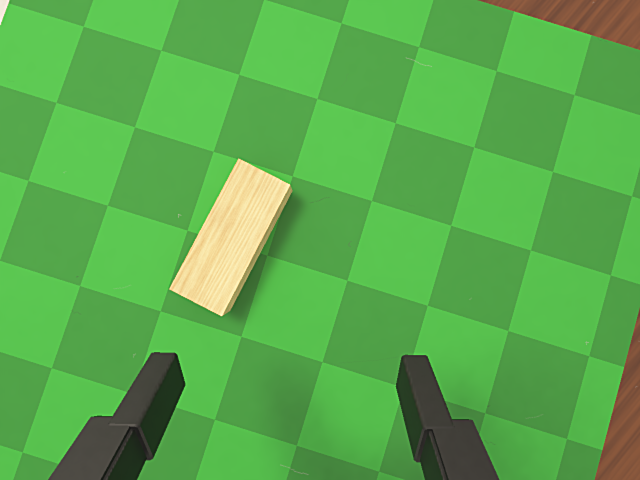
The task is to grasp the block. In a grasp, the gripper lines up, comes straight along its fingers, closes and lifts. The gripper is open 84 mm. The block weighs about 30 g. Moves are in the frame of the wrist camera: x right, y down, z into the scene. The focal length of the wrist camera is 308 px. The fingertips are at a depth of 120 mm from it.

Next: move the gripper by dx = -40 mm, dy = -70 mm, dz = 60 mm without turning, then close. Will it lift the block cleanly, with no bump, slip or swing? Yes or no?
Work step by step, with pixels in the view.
Open fingertips: (159, 206) and (303, 208)
Their height above the table: 17 mm
Way in: clear.
The fingers overlap it by 5 mm from their tips.
They meet a corner or a slope.
That's too steep for friction to hold.
Answer: No

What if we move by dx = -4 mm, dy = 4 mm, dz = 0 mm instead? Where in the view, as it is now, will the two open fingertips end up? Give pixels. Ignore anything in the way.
(171, 379) and (387, 381)
